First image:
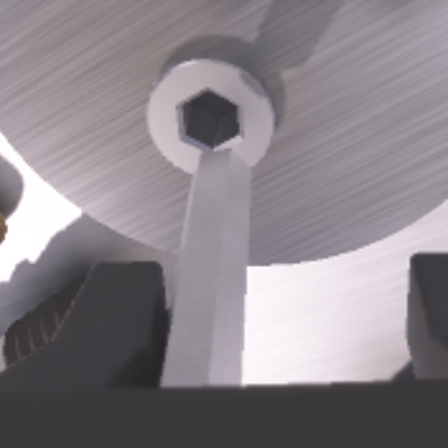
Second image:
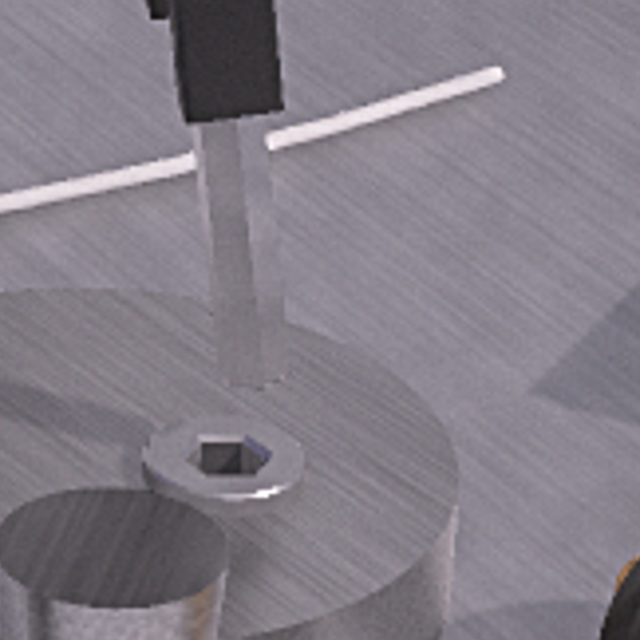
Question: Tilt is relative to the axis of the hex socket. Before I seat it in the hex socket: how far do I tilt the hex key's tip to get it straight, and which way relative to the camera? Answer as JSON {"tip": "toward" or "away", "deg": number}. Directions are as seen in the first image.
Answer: {"tip": "toward", "deg": 9}
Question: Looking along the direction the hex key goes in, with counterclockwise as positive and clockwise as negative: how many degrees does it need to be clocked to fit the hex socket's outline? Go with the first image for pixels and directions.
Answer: 21°
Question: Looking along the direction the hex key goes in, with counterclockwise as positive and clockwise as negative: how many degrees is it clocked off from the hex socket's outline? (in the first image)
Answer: -21°
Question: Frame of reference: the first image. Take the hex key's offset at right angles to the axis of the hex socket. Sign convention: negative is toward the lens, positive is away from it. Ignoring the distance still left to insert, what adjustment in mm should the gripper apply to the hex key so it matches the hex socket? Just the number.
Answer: -2.8
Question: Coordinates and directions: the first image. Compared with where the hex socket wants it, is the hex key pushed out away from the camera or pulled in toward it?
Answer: Pushed out
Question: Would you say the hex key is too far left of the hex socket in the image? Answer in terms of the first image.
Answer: No
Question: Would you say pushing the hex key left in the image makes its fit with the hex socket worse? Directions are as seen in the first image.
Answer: No
